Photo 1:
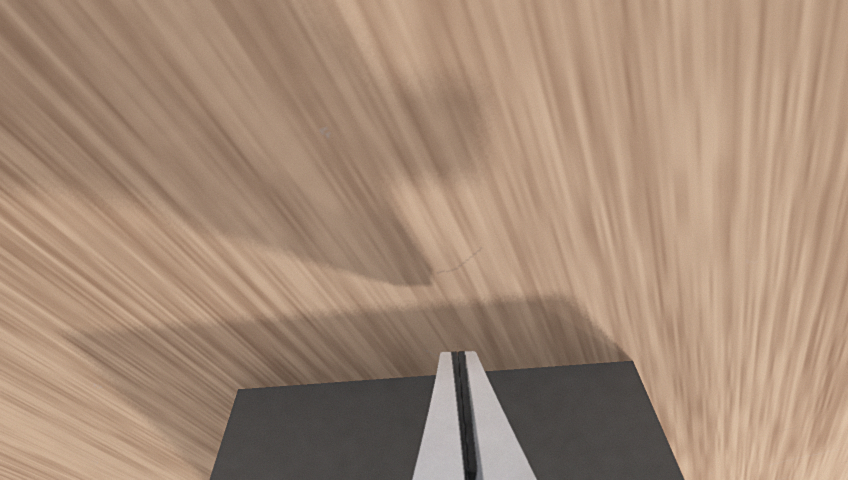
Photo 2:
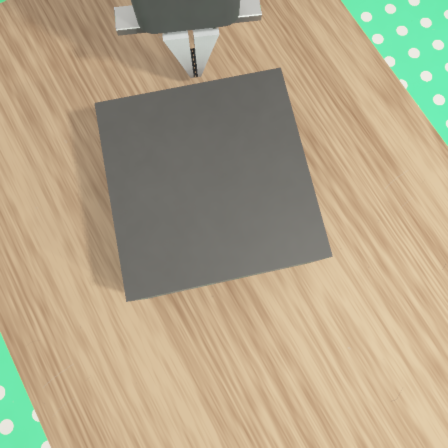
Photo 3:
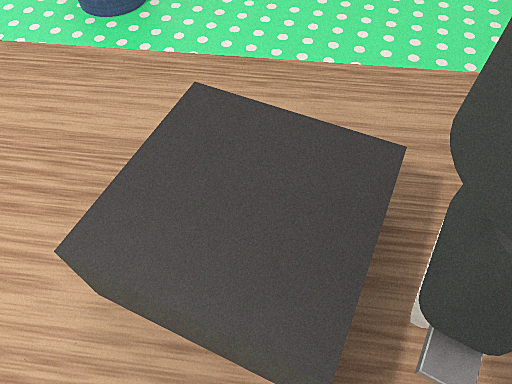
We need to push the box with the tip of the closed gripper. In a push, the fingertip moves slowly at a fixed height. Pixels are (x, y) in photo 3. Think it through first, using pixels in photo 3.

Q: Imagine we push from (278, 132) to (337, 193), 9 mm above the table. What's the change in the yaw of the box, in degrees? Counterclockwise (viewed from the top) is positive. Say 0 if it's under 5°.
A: Center of mass: (247, 223)
Looking along the push, its line passes 75 mm left of the center of mass.
Pushing on the left turns it clockwise.
Answer: -18
